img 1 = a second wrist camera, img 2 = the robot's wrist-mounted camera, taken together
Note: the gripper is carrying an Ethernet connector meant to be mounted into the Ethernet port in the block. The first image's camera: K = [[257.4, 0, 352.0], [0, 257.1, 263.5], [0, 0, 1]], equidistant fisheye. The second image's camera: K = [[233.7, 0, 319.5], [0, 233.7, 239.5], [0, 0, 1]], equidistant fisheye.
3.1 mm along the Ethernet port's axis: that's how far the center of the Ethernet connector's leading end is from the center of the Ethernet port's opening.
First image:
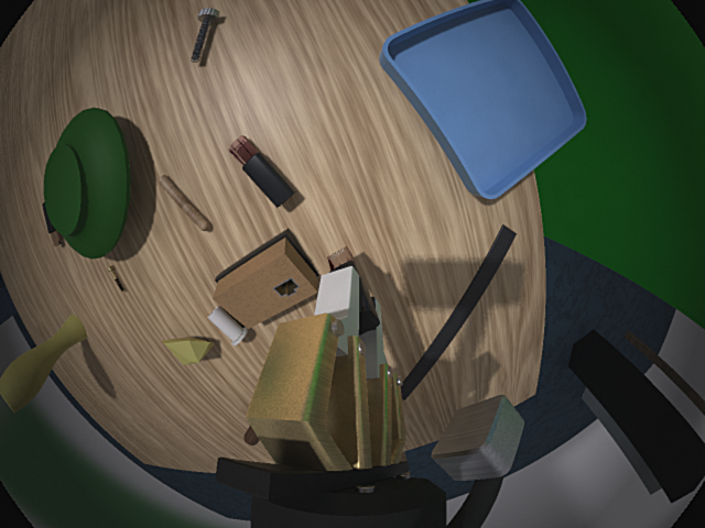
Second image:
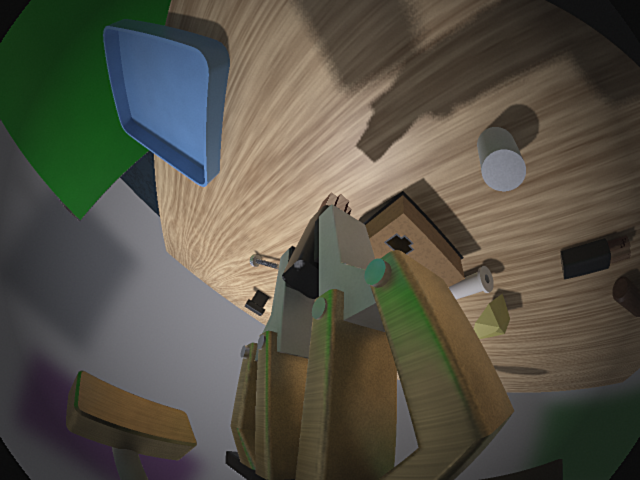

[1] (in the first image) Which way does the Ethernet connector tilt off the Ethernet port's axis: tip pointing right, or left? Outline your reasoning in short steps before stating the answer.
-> Tip at (339, 255)
30 mm back along its center line: (352, 295)
If it were straight, that would be at (350, 293)
The difference has a component of 2.1 px right
At about 2.27 px/mm, that's 2.1 / 2.27 = 0.9 mm
Its back end leans asin(0.9 / 30) = 2° that way, so its tip points left
Answer: left
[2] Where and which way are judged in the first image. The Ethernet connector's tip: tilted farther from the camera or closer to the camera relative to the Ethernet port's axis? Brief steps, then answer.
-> Tip at (339, 255)
30 mm back along its center line: (352, 295)
If it were straight, that would be at (350, 293)
The difference has a component of 2.6 px farther from the camera
At about 1.69 px/mm, that's 2.6 / 1.69 = 1.5 mm
Its back end leans asin(1.5 / 30) = 3° that way, so its tip points closer to the camera
Answer: closer
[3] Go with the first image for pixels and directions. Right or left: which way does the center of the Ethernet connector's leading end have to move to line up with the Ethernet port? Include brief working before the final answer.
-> Tip at (339, 255), Ethernet port at (286, 287)
Gap along the axis ≈ 3.1 mm
Pushed straight in, it lands at (339, 252)
Its miss has a component of 56.3 px right
Scale that way ≈ 1.8 px/mm
Offset = 56.3 / 1.8 = 31.3 mm
Answer: left
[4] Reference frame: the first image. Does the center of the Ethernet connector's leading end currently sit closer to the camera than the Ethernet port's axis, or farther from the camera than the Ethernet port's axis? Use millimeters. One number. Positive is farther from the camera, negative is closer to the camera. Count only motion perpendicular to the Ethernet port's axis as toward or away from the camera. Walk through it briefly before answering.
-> The first image: tip at (339, 255), Ethernet port at (286, 287)
The second image: tip at (337, 204), Ethernet port at (399, 245)
Let g be the gap along the axis, d the offset away from the first image's camera, and s the offset to the right in the first image
s ≈ 31.3 mm
In the first image it looks -17.5 mm out along the axis: 0.65 g + 0.75 d - 0.12 s = -17.5
In the second image it looks -27.5 mm across the axis (right is positive): 0.97 d - 0.23 s = -27.5
Solving: g = 3.0 mm, d = -20.9 mm
Answer: -20.9
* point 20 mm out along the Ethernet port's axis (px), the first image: (285, 312)
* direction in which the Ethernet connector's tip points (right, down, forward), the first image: [-0.22, -0.61, 0.76]
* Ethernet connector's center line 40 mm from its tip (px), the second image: (313, 266)
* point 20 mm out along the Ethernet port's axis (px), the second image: (398, 275)
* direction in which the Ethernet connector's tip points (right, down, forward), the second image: [0.24, -0.59, 0.77]
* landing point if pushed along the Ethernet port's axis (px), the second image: (338, 201)
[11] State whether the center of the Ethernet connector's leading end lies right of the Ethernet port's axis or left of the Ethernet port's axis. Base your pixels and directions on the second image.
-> left
